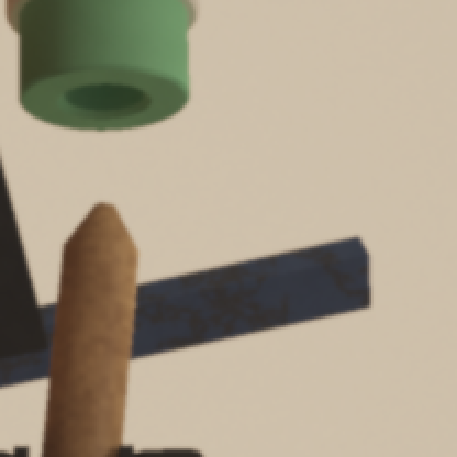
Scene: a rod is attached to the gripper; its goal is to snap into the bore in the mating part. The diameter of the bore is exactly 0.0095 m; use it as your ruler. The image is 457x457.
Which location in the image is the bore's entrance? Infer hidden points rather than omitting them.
[104, 102]
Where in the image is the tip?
[105, 206]
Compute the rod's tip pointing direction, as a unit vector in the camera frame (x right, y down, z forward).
[0.10, -0.96, 0.26]
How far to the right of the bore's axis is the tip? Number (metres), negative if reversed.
-0.0001
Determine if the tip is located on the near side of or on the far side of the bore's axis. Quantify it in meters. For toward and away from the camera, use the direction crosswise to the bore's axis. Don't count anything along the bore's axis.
0.0072 m to the near side
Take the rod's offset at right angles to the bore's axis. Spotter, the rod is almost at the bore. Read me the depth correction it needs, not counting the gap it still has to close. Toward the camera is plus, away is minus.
-7.2 mm
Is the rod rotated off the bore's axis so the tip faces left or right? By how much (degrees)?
6° right
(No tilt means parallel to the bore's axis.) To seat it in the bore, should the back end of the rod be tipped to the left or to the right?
right
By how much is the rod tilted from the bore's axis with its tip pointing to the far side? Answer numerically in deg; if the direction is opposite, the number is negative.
+2
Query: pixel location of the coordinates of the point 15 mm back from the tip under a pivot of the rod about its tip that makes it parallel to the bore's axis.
[107, 341]
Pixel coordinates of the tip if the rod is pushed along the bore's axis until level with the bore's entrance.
[103, 78]
